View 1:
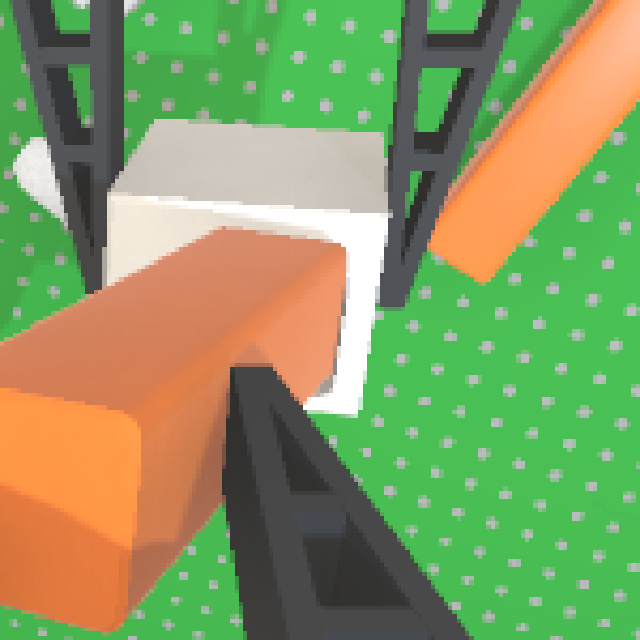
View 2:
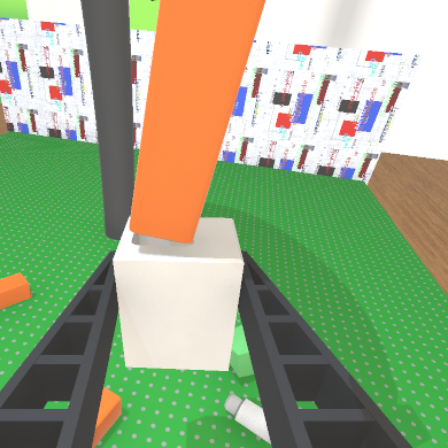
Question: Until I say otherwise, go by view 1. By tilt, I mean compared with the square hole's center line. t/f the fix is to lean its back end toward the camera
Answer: false
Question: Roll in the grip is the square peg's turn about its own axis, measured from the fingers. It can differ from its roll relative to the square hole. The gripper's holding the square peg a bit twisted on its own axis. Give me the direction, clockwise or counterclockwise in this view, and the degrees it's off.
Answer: Clockwise, 3°
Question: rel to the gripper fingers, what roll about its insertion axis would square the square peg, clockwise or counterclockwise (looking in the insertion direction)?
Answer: counterclockwise
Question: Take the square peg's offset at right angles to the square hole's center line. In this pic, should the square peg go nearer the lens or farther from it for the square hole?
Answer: Farther
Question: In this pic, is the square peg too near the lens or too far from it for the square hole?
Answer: Too near
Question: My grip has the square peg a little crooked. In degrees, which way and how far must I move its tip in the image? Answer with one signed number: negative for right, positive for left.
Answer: 12°
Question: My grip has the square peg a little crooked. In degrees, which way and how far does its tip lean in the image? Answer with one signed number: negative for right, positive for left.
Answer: -12°
